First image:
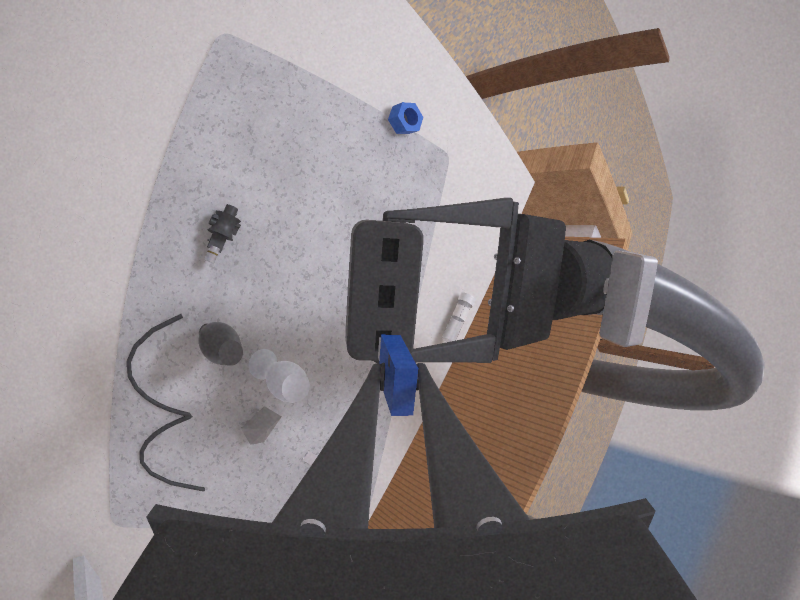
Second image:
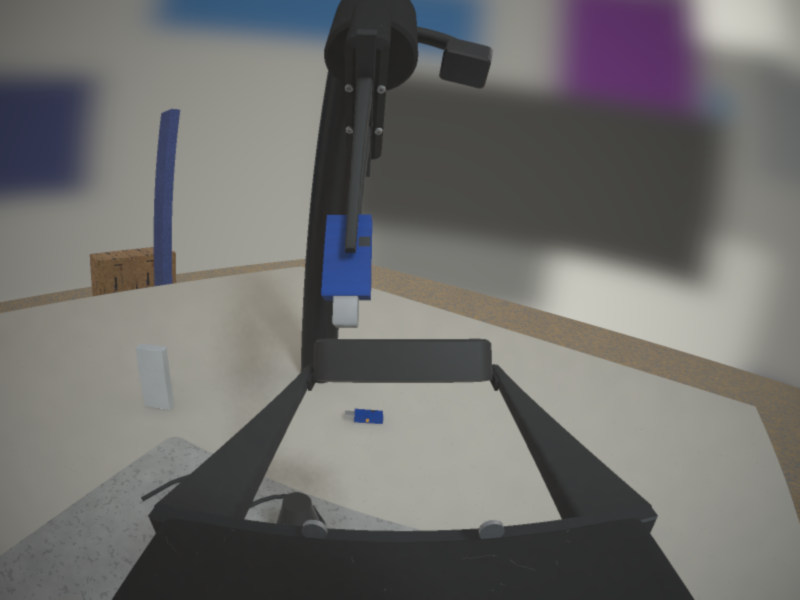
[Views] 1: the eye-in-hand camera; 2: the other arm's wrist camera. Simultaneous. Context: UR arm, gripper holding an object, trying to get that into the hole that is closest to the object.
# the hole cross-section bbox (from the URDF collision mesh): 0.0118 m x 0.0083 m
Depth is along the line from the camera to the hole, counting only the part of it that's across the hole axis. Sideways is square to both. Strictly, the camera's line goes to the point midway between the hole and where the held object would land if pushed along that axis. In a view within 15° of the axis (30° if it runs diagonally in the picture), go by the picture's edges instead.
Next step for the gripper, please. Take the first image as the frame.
It's lined up and straight, so push it straight in.
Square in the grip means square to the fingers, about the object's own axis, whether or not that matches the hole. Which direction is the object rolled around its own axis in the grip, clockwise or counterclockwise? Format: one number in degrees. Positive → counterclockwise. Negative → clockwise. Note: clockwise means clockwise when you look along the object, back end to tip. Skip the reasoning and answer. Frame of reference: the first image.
-5
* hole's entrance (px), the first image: (383, 341)
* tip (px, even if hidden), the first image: (385, 346)
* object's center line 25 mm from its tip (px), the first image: (393, 365)
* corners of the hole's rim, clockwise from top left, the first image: (376, 330), (391, 330), (390, 351), (374, 351)
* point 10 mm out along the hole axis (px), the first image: (386, 347)
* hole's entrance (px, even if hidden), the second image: (345, 343)
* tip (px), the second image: (345, 326)
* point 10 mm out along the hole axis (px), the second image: (346, 321)
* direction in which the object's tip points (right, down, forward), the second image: [0.00, 0.97, -0.23]
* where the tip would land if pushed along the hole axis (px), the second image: (345, 343)
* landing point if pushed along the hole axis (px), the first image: (383, 341)
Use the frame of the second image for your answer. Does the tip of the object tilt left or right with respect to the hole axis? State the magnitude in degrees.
0°
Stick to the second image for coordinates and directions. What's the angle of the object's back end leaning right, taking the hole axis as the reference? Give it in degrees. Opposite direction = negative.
0
